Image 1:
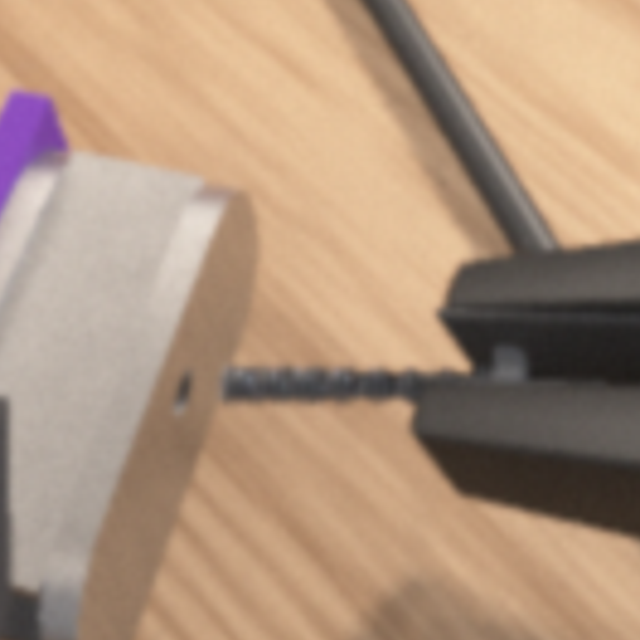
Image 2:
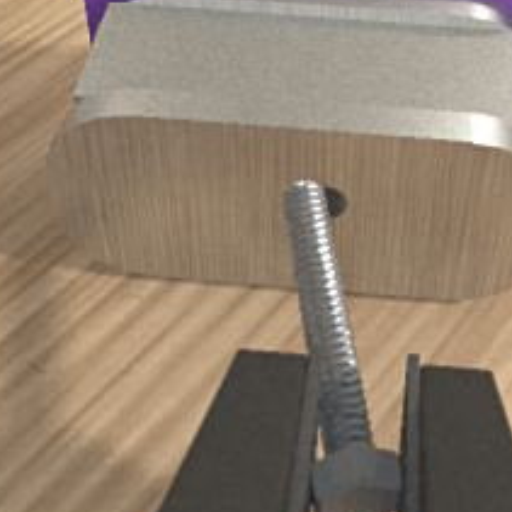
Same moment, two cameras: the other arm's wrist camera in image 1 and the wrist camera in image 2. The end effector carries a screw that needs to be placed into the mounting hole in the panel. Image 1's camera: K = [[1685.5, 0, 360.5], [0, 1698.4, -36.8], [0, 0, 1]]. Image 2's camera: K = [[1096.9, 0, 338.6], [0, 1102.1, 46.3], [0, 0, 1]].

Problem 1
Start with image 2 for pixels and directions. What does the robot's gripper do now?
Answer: Tilt the screw's rear end 14° to the left, pivoting on its tip. Move the screw 3 mm to the right and 9 mm away from the viewer. Then slide it straight in.
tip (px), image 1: (223, 384)
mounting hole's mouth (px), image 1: (183, 391)
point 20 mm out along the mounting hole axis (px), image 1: (331, 427)
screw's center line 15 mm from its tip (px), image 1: (345, 385)
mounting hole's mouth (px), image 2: (324, 202)
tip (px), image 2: (302, 194)
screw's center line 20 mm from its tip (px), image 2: (329, 343)
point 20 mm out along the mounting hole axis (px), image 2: (307, 339)
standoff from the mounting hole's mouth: 7 mm
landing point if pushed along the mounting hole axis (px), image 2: (309, 147)
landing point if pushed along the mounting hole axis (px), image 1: (167, 371)

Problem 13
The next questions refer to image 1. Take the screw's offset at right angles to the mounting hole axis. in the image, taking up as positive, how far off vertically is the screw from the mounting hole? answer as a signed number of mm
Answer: +2 mm

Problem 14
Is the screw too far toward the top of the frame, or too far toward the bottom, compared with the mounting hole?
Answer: Too far toward the top

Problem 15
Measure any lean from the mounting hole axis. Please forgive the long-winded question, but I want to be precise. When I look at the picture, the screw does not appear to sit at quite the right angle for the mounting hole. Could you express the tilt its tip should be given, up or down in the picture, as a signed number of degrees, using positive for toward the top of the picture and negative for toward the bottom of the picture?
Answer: +13°

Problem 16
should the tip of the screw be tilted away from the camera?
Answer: yes

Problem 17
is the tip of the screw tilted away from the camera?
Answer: no
